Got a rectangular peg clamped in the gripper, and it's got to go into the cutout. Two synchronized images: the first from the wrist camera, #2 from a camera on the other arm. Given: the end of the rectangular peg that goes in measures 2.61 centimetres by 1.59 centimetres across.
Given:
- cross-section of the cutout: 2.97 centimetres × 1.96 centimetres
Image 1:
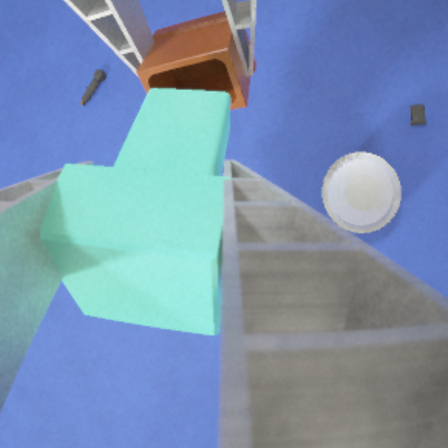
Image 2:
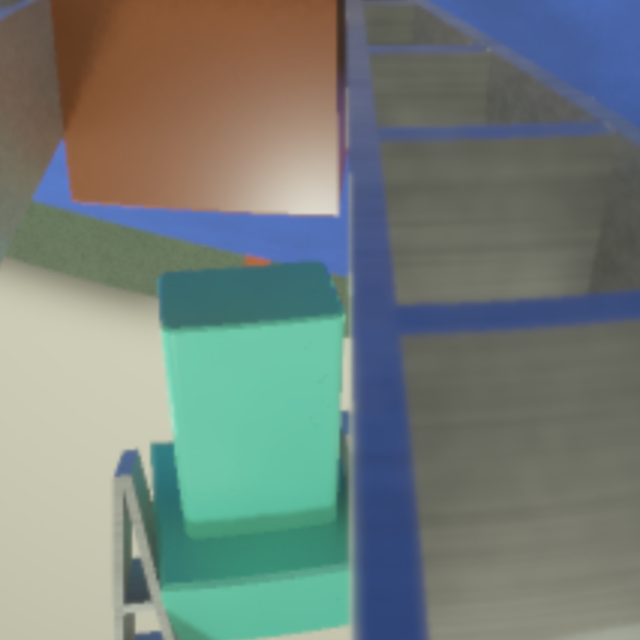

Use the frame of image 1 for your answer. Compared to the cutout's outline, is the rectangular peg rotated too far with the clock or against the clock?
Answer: with
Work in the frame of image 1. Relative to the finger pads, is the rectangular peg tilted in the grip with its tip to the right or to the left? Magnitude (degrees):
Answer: right, 7°
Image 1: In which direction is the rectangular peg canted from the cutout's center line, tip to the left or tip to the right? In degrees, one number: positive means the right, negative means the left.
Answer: 1
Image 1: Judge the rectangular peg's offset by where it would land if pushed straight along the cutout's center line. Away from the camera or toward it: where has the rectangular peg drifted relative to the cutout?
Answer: Toward it
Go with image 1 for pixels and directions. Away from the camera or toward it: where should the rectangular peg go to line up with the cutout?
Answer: Away from it
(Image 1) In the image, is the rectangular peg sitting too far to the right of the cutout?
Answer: Yes
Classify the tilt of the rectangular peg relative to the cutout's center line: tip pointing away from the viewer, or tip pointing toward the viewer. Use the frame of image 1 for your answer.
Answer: toward
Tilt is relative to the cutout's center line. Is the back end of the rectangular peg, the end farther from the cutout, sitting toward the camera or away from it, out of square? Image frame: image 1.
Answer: Away from it
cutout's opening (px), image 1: (191, 89)
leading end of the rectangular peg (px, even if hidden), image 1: (190, 109)
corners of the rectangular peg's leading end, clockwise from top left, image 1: (150, 88), (229, 92), (228, 130), (155, 125)
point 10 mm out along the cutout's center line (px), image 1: (186, 104)
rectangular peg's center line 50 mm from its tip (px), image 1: (151, 234)
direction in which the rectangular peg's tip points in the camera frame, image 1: [0.14, -0.77, 0.62]
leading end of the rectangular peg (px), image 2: (247, 293)
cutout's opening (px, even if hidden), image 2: (219, 173)
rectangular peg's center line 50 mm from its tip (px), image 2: (256, 514)
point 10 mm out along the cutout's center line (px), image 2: (223, 237)
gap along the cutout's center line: 18 mm
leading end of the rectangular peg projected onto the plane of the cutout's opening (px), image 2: (241, 181)
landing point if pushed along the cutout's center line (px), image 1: (198, 82)
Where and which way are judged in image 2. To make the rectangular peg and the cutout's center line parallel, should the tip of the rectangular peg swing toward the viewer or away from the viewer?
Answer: away
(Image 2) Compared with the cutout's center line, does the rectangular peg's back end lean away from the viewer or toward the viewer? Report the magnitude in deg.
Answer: away, 2°
